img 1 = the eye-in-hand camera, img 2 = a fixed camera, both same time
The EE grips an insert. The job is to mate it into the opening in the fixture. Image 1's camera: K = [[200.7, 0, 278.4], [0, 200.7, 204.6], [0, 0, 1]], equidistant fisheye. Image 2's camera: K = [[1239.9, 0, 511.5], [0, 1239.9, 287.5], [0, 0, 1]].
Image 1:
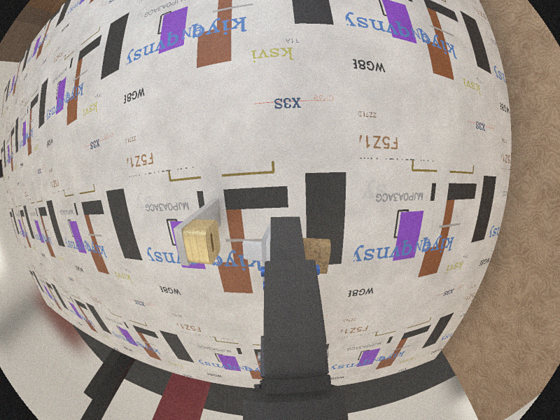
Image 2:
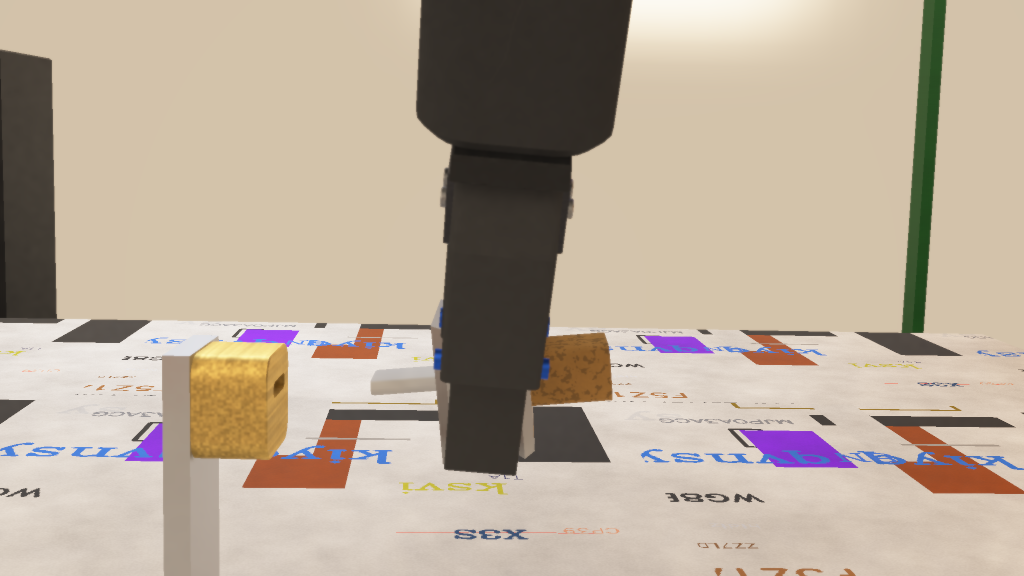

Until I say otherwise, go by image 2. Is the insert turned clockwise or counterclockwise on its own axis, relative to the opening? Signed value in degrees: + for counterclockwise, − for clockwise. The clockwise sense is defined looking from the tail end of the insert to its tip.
2
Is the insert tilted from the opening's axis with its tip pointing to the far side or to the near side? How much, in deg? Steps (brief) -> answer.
If it were straight, the insert would be seen about 84° from end-on
It's seen about 82° from end-on
Its tail end leans 84 - 82 = 2° to the near side, so its tip points to the far side
Final answer: 2° to the far side
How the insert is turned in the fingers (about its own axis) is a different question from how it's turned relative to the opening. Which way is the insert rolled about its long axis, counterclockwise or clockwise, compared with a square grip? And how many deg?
25° clockwise
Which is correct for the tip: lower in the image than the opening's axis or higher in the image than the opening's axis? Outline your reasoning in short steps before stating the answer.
Tip at [373, 382], opening at [279, 385]
Gap along the axis ≈ 25.0 mm
Pushed straight in, it lands at [276, 380]
Its miss has a component of 4.9 px toward the top of the picture
Scale that way ≈ 3.87 px/mm
Offset = 4.9 / 3.87 = 1.3 mm
Final answer: Higher
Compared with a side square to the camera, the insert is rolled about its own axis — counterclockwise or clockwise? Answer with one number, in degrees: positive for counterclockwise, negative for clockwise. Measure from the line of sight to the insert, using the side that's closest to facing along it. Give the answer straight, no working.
13
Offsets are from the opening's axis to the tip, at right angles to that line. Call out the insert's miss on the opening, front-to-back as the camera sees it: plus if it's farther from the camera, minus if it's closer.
-3.9 mm
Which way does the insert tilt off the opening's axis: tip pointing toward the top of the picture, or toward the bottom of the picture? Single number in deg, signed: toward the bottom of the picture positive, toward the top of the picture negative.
6
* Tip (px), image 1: [243, 249]
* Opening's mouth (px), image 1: [212, 242]
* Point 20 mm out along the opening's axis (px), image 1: [237, 244]
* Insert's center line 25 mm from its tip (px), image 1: [277, 253]
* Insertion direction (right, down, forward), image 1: [-1.00, -0.01, 0.04]
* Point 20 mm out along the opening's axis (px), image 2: [355, 386]
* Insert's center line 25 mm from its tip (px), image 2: [470, 375]
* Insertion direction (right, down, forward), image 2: [-1.00, -0.03, -0.01]
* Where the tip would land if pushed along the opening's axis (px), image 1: [211, 247]
